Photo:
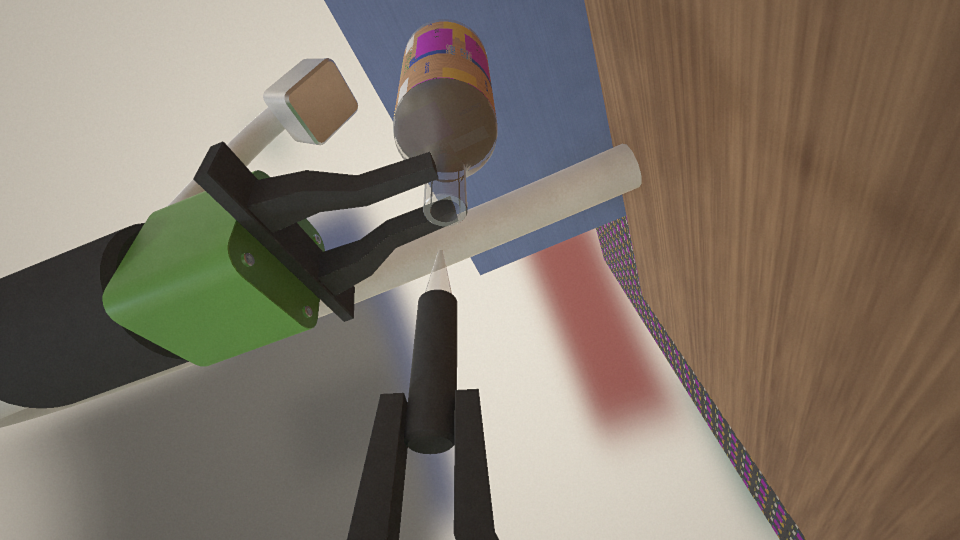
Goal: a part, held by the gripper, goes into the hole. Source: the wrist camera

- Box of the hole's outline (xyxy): [430, 199, 460, 222]
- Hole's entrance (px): (445, 211)
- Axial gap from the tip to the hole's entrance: 15.7 mm
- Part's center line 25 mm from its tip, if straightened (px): (439, 309)
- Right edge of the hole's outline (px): (460, 211)
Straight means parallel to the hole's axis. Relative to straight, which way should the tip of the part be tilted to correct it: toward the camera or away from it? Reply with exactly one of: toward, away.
toward
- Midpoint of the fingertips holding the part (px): (432, 402)
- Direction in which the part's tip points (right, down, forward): [-0.03, -0.69, 0.73]
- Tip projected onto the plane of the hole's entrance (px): (441, 221)
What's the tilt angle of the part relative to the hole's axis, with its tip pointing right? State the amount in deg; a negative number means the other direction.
+1
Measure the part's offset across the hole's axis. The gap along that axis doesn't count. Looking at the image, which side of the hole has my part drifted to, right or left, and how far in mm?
Left, 1.6 mm
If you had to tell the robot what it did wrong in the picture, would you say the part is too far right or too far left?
I'd say it's too far left.
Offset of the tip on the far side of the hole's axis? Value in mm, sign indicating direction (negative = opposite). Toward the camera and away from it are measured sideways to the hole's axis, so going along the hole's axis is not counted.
+5.5
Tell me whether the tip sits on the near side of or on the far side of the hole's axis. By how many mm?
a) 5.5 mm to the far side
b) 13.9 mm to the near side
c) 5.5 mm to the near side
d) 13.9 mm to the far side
a
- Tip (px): (440, 251)
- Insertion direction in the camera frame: [-0.05, -0.77, 0.63]
